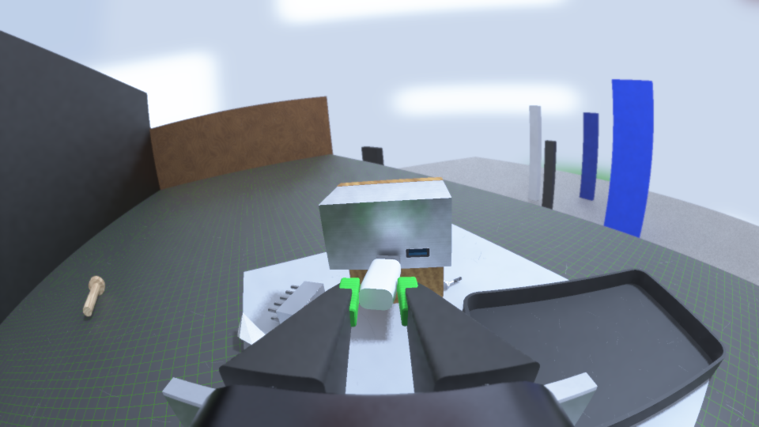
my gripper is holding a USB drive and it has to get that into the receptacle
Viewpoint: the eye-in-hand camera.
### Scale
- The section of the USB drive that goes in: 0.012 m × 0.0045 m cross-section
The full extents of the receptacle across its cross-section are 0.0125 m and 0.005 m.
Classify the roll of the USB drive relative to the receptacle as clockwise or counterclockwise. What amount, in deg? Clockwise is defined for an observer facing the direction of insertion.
Clockwise, 4°
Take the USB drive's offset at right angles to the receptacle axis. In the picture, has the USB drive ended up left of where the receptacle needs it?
Yes
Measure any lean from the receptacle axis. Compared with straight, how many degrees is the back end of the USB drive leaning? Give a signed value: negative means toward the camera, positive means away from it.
-7°
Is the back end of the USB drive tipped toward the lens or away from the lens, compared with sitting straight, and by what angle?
Toward the lens, 7°
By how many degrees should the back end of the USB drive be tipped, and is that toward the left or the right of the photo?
3°, toward the right.
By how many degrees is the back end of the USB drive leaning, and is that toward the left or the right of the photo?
3°, toward the left.
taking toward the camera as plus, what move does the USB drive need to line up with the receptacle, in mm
+3 mm
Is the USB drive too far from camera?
Yes
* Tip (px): (388, 259)
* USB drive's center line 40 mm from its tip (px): (376, 296)
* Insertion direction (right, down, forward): [0.10, -0.33, 0.94]
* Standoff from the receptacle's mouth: 3 mm
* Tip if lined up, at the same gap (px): (417, 256)
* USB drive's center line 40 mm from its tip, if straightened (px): (381, 306)
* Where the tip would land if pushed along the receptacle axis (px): (389, 256)
